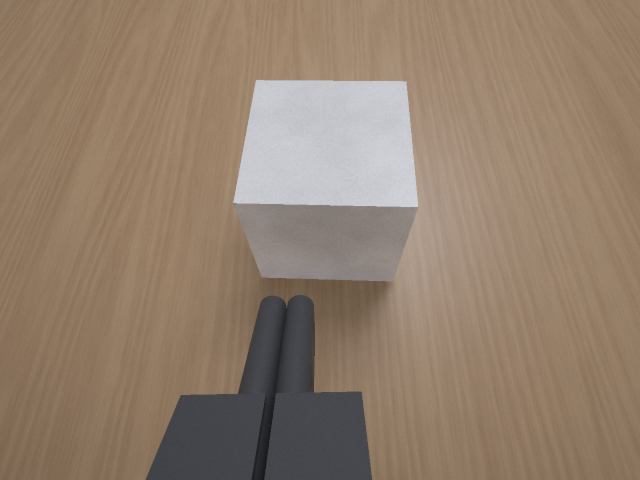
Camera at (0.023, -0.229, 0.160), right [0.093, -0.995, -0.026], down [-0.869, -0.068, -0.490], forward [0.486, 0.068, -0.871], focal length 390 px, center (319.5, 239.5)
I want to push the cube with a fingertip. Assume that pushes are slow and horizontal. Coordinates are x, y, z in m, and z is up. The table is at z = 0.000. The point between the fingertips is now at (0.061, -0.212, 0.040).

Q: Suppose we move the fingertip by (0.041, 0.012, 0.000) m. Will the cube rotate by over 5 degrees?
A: Yes.

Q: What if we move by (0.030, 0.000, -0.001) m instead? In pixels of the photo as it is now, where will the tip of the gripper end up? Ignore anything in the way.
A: (300, 238)
